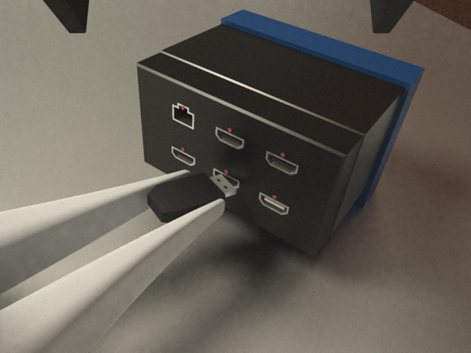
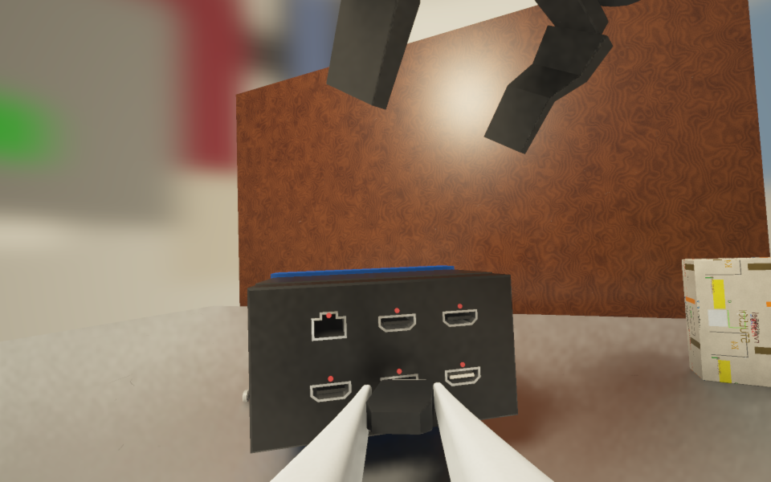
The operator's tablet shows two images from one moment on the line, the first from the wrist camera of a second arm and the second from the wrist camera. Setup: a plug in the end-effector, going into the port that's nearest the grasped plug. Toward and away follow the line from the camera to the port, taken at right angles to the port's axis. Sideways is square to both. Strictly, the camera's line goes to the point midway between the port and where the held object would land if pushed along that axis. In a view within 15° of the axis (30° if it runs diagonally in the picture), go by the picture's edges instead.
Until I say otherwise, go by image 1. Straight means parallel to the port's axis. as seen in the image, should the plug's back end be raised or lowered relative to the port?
it should be lowered.
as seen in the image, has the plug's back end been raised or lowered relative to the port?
it's been raised.
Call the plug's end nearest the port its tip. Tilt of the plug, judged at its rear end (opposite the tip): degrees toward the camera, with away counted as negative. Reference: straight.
-5°
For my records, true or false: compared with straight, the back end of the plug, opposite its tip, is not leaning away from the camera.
False
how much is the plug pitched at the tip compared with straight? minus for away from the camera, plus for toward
+5°
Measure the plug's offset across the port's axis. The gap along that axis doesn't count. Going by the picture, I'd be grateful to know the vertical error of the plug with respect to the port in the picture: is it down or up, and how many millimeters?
Down, 3.0 mm
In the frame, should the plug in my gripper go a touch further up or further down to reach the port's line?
up
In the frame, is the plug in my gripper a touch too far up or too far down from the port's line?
down
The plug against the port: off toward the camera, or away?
toward the camera
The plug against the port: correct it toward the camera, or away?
away
